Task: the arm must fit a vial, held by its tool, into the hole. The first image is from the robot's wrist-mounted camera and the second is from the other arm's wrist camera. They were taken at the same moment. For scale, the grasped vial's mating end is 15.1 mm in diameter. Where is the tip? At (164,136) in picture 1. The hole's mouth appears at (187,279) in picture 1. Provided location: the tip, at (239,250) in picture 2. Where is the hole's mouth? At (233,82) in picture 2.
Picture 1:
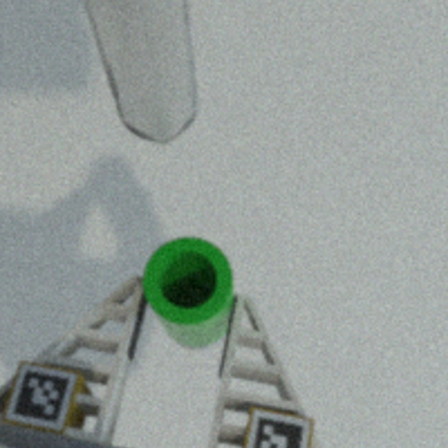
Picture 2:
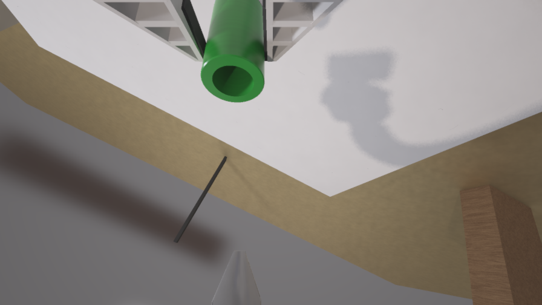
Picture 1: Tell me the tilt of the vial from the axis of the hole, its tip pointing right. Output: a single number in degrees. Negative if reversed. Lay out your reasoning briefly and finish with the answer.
Tip at (164,136)
30 mm back along its center line: (148,55)
If it were straight, that would be at (146,61)
The difference has a component of 3.7 px right
At about 6.11 px/mm, that's 3.7 / 6.11 = 0.6 mm
Its back end leans asin(0.6 / 30) = 1° that way, so its tip points left
Answer: -1
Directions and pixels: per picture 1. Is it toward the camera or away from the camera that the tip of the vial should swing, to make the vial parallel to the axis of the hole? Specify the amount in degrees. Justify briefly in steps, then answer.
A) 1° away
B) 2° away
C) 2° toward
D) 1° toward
Tip at (164,136)
30 mm back along its center line: (148,55)
If it were straight, that would be at (146,61)
The difference has a component of 5.4 px away from the camera
At about 5.46 px/mm, that's 5.4 / 5.46 = 1.0 mm
Its back end leans asin(1.0 / 30) = 2° that way, so its tip points toward the camera
Answer: B
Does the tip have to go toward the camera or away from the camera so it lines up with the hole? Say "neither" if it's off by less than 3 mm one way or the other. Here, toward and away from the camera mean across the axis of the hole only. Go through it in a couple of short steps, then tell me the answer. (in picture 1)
Picture 1: tip at (164,136), hole at (187,279)
Picture 2: tip at (239,250), hole at (233,82)
Let g be the gap along the axis, d the offset away from picture 1's camera, and s the offset to the right in picture 1
s ≈ 3.4 mm
In picture 1 it looks 29.1 mm out along the axis: 0.24 g + 0.97 d - 0.03 s = 29.1
In picture 2 it looks 53.1 mm out along the axis: 0.71 g + 0.54 d + 0.45 s = 53.1
Solving: g = 61.3 mm, d = 14.9 mm
Answer: toward
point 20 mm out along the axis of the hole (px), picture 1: (182,261)
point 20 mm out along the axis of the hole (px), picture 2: (229,123)
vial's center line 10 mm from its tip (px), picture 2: (237,286)
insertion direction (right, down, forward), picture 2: [-0.01, -0.90, 0.44]
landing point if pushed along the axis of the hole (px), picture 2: (246,106)
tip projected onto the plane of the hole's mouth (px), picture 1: (185,225)
